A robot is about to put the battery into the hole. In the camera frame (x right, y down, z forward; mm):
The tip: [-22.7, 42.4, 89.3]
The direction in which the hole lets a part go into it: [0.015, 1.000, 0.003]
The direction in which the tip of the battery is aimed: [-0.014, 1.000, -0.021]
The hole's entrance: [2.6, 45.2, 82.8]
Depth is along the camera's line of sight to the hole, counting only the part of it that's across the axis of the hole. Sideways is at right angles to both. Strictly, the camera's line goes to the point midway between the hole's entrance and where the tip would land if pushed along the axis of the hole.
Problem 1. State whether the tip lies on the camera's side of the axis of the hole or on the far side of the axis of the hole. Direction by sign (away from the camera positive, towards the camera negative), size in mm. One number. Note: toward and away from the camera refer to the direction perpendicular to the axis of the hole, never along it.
9.6

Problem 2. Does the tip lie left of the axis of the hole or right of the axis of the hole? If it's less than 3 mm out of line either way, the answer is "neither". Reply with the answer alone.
left

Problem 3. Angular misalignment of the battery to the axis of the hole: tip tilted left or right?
left

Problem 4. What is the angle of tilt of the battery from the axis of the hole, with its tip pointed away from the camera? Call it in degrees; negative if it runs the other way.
-1
